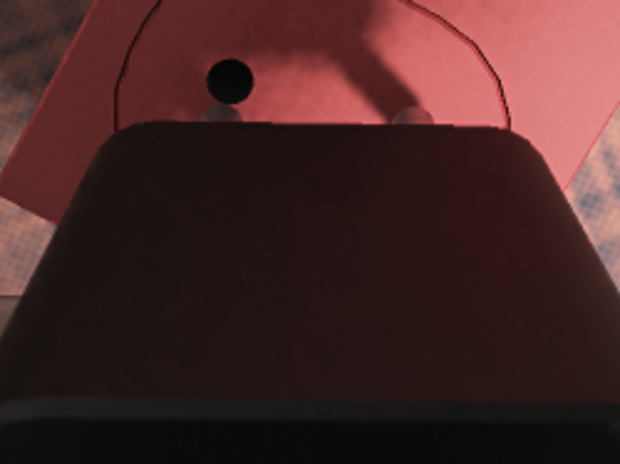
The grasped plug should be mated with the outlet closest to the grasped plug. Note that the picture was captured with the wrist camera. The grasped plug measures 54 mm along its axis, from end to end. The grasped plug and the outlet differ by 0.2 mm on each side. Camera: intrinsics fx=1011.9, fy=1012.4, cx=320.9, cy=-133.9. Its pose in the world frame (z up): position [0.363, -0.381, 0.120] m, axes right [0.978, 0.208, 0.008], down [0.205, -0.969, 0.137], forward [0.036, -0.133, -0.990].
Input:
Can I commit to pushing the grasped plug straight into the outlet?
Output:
Not yet. Twist the grasped plug 28° clockwise, as seen from its back end. Shift the grasped plug 1 mm further from the camera. Then slide it straight in.

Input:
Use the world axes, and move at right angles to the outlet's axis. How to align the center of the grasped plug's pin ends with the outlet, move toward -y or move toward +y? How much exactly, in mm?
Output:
-y, 1 mm

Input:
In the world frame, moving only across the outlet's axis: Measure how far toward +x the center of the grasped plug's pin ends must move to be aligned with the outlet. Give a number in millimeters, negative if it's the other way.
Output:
0

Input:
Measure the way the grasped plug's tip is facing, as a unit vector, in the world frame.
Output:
[0.00, -0.02, -1.00]

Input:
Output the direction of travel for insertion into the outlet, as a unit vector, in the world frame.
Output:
[0.00, 0.00, -1.00]

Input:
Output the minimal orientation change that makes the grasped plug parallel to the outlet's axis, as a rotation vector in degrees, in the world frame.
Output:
[1, 0, 0]
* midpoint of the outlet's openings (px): (313, 125)
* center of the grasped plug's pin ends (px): (317, 124)
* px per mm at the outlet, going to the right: 9.9
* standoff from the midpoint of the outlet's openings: 2 mm
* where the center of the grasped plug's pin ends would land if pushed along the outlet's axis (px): (317, 118)
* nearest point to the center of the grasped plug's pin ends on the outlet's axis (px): (313, 131)
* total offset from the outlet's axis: 1 mm
